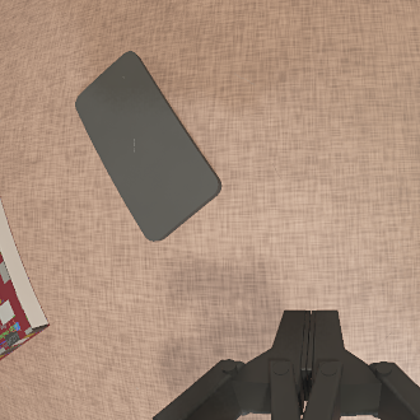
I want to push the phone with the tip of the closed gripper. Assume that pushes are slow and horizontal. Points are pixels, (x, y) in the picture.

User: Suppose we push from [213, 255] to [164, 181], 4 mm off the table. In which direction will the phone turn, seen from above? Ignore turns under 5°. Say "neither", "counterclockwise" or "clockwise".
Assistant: neither
